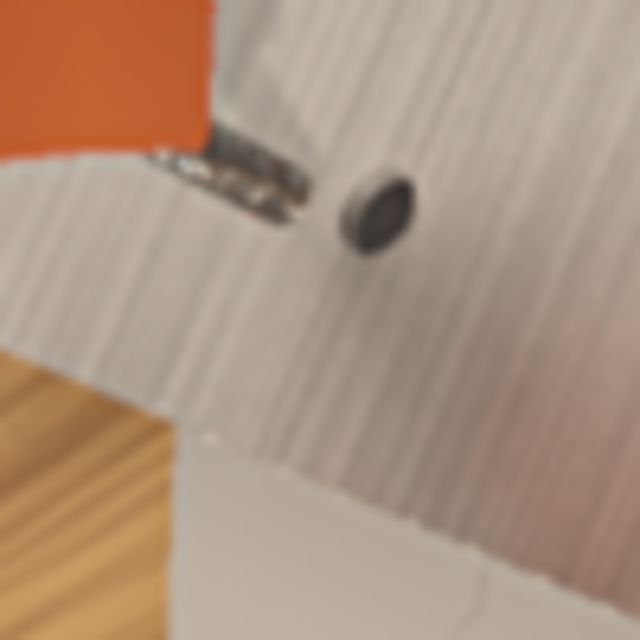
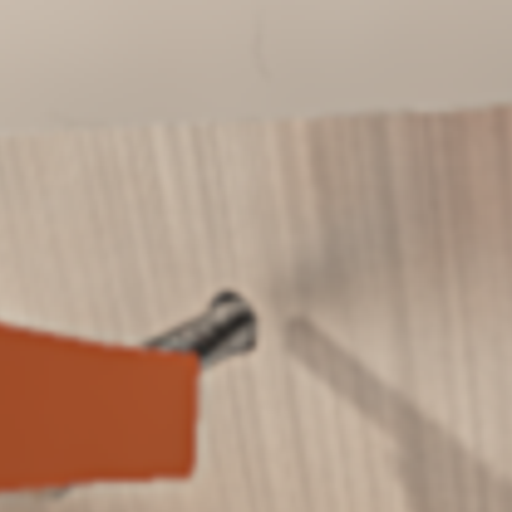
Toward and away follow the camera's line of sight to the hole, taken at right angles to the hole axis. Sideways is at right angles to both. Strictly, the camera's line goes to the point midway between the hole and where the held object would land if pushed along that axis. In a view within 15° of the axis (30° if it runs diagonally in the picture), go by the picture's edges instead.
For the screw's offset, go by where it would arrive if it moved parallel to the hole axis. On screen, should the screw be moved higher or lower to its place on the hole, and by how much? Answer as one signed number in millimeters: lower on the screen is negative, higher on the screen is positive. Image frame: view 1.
+2.2 mm

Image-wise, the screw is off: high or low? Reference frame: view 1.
Low

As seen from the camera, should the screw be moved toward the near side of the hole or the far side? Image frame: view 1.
near
